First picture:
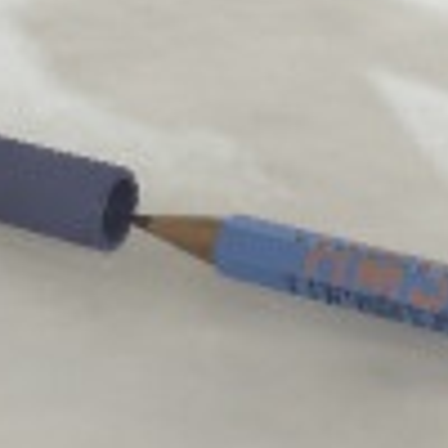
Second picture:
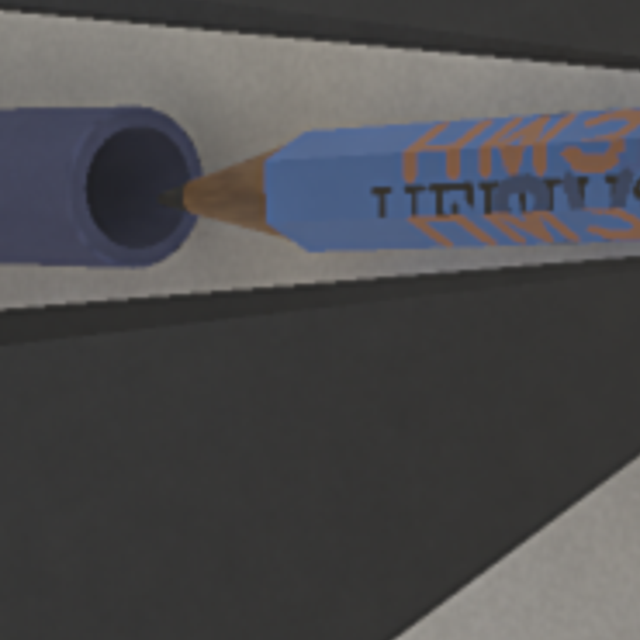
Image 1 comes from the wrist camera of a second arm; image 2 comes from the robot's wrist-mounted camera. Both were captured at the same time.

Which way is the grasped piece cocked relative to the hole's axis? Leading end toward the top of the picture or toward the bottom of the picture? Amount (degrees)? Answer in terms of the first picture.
1° down
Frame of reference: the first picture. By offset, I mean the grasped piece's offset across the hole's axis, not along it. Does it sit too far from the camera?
No.
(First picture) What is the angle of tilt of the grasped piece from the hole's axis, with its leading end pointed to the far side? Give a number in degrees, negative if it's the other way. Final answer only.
-3
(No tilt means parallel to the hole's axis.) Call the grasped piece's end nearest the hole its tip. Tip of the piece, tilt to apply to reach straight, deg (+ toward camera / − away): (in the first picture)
-3°
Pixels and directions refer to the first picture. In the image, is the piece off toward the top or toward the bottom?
Bottom
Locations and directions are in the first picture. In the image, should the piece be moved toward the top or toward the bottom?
Top
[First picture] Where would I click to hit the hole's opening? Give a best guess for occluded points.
(119, 210)
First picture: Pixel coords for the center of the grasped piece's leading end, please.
(128, 218)
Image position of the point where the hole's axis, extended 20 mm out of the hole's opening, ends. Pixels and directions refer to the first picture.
(223, 238)
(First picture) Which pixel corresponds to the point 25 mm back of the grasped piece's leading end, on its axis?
(264, 253)
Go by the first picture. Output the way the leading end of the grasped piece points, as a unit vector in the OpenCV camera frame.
[-0.88, -0.18, 0.44]
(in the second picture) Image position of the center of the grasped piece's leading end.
(162, 198)
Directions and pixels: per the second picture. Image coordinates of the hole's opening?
(139, 187)
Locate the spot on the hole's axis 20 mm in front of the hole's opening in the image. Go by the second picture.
(295, 189)
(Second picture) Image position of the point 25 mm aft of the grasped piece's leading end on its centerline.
(364, 188)
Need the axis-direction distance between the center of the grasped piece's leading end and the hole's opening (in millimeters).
2.4
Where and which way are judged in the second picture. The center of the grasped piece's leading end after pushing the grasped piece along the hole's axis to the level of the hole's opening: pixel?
(144, 198)
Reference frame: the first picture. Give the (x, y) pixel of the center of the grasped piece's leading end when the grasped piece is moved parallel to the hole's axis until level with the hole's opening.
(115, 215)
